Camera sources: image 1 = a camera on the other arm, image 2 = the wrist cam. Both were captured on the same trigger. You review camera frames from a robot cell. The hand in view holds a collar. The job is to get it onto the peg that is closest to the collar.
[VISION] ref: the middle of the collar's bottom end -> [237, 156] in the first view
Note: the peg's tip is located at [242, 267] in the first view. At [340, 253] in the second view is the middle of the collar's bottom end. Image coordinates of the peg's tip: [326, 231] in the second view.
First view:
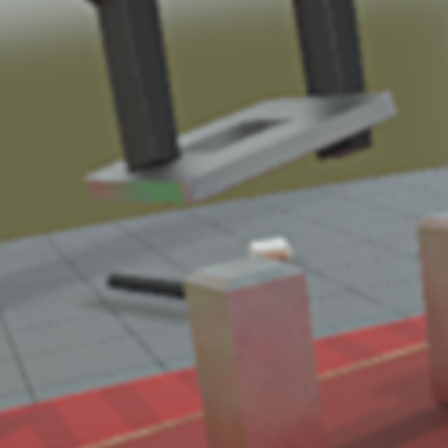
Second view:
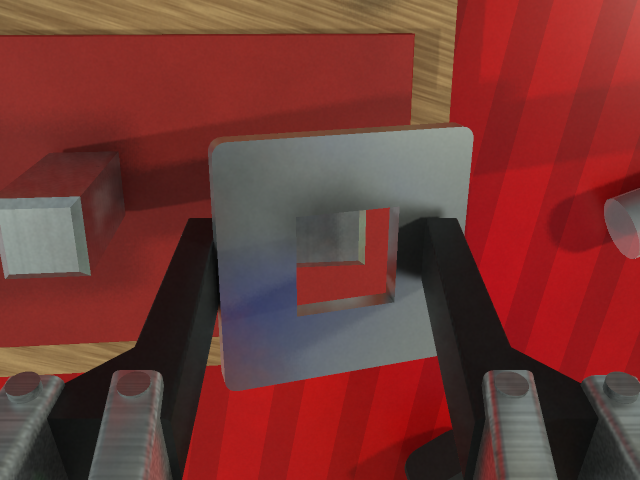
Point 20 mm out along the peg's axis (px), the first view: [230, 178]
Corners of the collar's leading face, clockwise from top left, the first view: [88, 198], [271, 119], [400, 113], [191, 206]
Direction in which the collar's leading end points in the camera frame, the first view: [0.30, 0.88, 0.37]
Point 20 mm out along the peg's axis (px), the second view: [336, 262]
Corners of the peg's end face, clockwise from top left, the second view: [293, 200], [359, 198], [358, 260], [294, 263]
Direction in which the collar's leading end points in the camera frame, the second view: [-0.31, -0.36, 0.88]
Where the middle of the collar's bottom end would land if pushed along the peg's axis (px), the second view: [326, 215]
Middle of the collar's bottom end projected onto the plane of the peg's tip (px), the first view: [251, 269]
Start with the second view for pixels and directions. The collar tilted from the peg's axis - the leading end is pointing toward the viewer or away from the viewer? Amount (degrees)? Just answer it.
5 degrees toward
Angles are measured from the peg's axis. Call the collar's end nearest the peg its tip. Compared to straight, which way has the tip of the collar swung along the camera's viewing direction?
Toward the camera
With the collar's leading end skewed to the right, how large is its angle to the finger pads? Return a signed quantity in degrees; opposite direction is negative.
-18
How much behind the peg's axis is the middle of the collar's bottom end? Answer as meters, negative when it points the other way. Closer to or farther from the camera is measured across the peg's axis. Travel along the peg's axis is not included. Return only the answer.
-0.0039
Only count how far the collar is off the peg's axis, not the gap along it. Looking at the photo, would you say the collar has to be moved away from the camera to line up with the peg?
Yes
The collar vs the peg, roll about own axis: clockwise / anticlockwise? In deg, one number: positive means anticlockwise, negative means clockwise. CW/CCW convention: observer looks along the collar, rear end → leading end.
0
